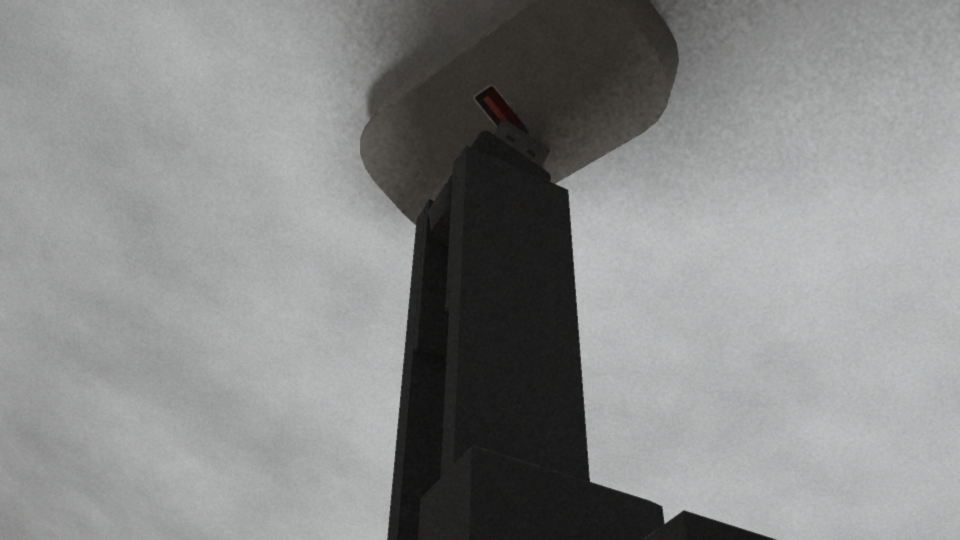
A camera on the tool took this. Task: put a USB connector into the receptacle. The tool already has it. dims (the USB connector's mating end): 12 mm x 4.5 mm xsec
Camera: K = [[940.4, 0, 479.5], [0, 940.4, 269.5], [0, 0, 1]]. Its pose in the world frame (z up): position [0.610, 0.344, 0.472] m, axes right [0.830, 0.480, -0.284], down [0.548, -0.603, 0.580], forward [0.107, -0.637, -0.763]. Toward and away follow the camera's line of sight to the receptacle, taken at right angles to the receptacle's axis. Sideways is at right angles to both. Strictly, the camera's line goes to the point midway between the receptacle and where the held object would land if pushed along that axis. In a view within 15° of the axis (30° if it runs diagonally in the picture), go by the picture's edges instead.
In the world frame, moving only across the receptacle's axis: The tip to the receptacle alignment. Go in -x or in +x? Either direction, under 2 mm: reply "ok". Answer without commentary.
-x
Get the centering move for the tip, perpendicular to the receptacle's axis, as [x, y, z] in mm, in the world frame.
[-6.6, 2.4, 0.0]
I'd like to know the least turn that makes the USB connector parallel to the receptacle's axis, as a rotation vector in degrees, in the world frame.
[3, 1, 0]
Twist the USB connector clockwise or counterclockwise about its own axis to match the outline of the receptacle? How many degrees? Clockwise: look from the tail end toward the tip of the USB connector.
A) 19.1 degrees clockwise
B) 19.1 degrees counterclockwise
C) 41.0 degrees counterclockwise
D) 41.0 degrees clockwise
A
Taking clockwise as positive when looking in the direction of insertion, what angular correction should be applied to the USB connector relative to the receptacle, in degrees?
19.1°
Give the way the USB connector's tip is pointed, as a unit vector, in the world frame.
[0.02, -0.05, -1.00]
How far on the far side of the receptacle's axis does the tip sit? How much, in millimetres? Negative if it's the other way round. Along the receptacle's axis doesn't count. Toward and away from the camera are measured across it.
3
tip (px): (521, 141)
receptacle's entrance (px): (502, 114)
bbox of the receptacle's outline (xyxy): [473, 84, 529, 143]
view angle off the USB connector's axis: 29.4 degrees
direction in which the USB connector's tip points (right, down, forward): [0.28, -0.54, 0.79]
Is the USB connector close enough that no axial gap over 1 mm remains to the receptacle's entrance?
yes
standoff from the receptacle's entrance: 0 mm
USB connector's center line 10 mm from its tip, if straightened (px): (509, 165)
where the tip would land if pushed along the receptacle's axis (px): (522, 140)
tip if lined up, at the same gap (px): (501, 115)
